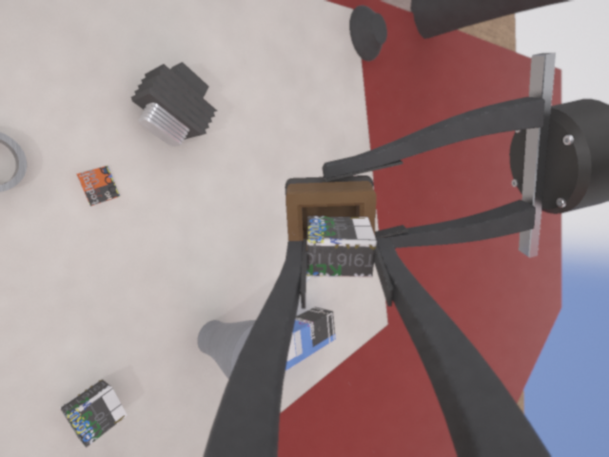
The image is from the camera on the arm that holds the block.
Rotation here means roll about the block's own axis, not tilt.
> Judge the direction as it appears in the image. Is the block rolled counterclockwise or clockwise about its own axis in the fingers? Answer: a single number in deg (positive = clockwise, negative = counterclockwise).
+3
